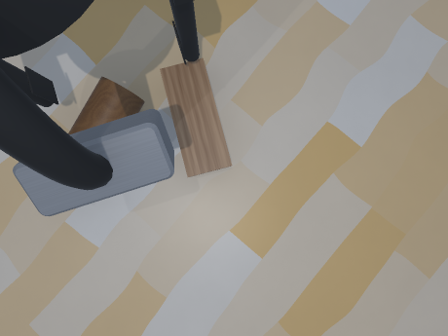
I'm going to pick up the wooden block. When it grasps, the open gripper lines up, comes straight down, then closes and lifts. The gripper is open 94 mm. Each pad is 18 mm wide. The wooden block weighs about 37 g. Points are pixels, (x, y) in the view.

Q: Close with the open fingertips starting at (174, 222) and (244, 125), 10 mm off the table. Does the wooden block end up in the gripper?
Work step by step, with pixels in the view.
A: Way in: clear.
The fingers overlap it by 11 mm from their tips.
They meet a corner or a slope.
That's too steep for friction to hold.
Answer: No
